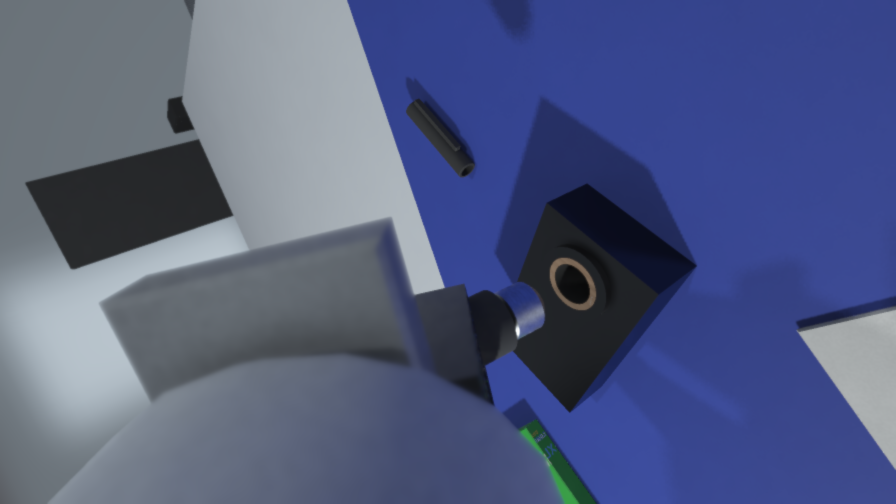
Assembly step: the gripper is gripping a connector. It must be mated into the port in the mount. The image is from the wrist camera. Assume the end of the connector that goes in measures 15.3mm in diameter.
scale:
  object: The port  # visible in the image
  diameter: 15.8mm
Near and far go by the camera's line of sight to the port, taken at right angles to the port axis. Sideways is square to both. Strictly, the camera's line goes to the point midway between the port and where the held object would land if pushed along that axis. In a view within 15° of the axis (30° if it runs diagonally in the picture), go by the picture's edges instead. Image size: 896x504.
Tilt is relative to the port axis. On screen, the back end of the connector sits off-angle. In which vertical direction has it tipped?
Up
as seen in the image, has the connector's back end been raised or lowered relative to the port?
it's been raised.
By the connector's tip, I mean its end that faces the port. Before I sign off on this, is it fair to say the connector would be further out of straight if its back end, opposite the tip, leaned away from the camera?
Yes
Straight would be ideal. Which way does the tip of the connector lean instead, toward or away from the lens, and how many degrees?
Toward the lens, 5°
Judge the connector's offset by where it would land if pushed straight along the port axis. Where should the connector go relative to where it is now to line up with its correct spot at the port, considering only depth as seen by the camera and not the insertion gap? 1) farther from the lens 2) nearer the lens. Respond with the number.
1
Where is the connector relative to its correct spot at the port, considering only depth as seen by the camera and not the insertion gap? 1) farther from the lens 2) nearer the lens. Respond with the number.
2
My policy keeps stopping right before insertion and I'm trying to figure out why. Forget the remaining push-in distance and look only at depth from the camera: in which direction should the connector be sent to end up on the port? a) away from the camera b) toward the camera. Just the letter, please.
a
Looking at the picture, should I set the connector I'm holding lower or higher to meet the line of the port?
lower
